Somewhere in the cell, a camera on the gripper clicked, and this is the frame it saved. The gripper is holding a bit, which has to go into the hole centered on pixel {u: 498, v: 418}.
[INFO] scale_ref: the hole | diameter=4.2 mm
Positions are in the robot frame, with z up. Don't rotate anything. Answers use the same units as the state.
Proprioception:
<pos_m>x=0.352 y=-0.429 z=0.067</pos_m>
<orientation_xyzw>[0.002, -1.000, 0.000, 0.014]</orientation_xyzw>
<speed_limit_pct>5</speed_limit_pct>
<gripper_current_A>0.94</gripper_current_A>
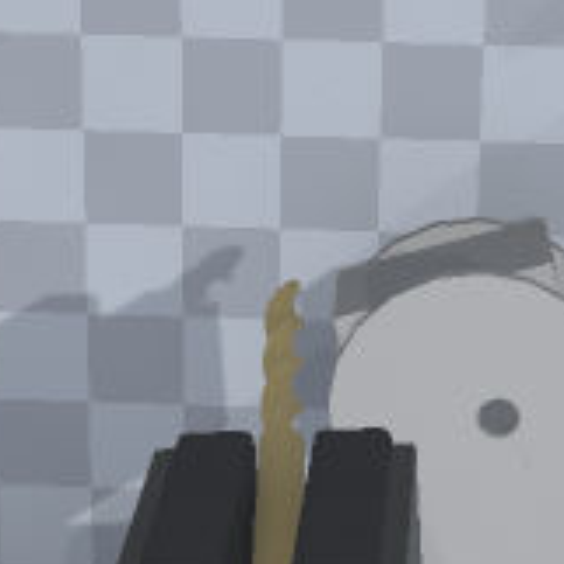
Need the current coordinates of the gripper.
x=0.352 y=-0.429 z=0.067
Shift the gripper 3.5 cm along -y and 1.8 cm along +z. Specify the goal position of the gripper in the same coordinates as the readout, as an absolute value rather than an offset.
x=0.352 y=-0.464 z=0.085
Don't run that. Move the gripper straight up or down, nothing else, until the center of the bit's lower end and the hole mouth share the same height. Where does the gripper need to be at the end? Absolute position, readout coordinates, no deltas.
x=0.352 y=-0.429 z=0.061
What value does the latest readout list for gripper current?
0.94 A
